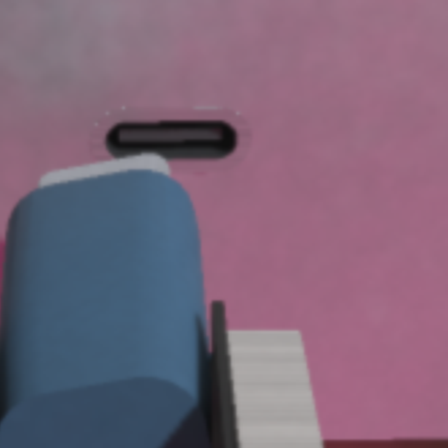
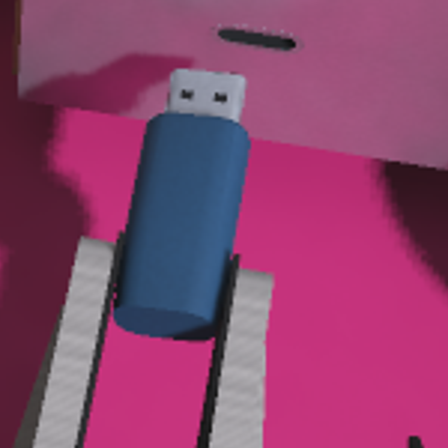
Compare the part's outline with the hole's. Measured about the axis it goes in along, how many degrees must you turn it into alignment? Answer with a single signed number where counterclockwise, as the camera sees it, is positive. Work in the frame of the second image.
-11 degrees
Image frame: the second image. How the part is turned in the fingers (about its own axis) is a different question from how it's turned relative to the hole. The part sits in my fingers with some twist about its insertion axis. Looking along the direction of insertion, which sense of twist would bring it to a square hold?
Clockwise
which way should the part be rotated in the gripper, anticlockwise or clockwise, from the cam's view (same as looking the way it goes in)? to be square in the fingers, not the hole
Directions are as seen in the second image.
clockwise
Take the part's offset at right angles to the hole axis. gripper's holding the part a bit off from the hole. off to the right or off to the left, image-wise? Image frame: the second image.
to the left
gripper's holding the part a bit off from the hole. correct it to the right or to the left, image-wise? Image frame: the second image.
to the right
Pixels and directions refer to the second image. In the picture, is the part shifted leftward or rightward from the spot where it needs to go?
It's shifted leftward.
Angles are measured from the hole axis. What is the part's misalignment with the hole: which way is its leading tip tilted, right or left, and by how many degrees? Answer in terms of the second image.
Right, 2 degrees
